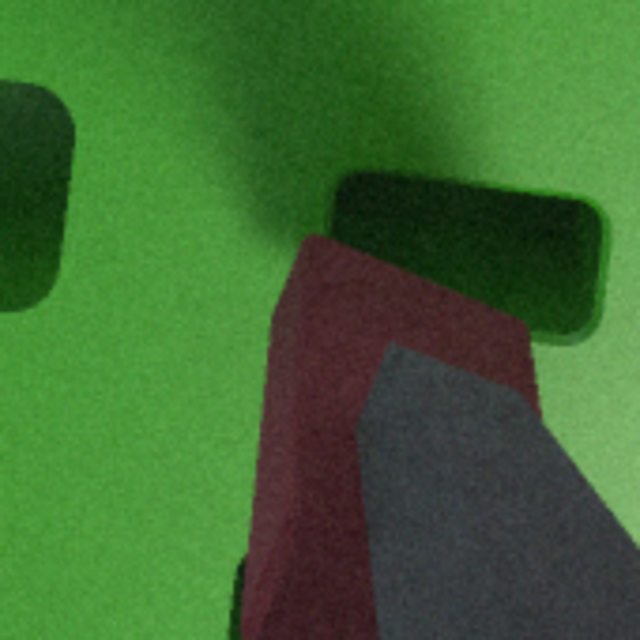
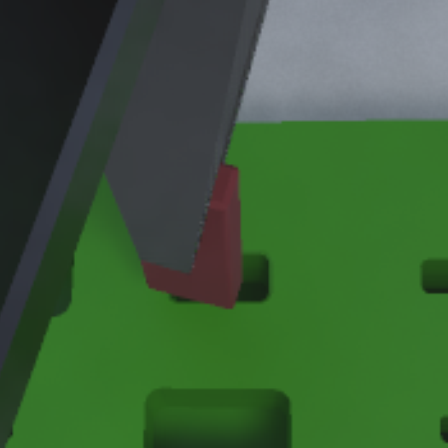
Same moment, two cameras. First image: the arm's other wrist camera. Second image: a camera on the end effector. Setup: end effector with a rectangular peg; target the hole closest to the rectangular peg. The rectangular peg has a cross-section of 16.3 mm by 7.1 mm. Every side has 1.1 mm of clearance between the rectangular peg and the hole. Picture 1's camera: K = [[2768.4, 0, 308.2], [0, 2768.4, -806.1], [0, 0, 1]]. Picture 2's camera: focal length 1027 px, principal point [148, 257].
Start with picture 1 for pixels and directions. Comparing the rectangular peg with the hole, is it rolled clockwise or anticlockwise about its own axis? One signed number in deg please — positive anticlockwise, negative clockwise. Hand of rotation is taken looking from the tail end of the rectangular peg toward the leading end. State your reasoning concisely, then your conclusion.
Across its leading end, its midline runs from [299, 279] to [501, 365]
Matched to the hole, that would run from [291, 308] to [508, 336]
So it's rolled about 15° clockwise
Final answer: -15
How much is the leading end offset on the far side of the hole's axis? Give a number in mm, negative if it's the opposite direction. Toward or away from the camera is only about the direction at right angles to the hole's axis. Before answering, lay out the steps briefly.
Picture 1: leading end at [400, 322], hole at [464, 256]
Picture 2: leading end at [194, 282], hole at [218, 276]
Let g be the gap along the axis, d the offset away from picture 1's camera, and s the offset to the right in picture 1
s ≈ -4.5 mm
In picture 1 it looks 3.8 mm out along the axis: 0.36 g + 0.93 d + 0.03 s = 3.8
In picture 2 it looks -0.6 mm out along the axis: 0.31 g - 0.95 d + 0.04 s = -0.6
Solving: g = 5.3 mm, d = 2.2 mm
Final answer: +2.2
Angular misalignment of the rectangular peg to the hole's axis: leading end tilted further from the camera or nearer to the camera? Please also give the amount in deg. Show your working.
If it were straight, the rectangular peg would be seen about 22° from end-on
It's seen about 20° from end-on
Its tail end leans 22 - 20 = 2° nearer to the camera, so its leading end points further from the camera
Final answer: Further, 2°
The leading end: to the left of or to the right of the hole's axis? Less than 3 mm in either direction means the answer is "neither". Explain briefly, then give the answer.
Leading end at [400, 322], hole at [464, 256]
Gap along the axis ≈ 5.3 mm
Pushed straight in, it lands at [399, 290]
Its miss has a component of 65.8 px to the left
Scale that way ≈ 14.62 px/mm
Offset = 65.8 / 14.62 = 4.5 mm
Final answer: Left
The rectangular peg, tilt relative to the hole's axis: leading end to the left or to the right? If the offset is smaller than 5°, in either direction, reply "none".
none
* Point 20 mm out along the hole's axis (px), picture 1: [473, 381]
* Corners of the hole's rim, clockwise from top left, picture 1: [337, 171], [607, 206], [591, 342], [321, 306]
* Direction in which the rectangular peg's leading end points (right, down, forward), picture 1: [0.02, 0.04, 1.00]
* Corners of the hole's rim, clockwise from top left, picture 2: [169, 252], [269, 252], [269, 300], [168, 300]
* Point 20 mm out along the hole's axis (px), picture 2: [214, 238]
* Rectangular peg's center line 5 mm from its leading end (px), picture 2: [193, 272]
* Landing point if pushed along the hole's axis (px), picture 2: [196, 291]
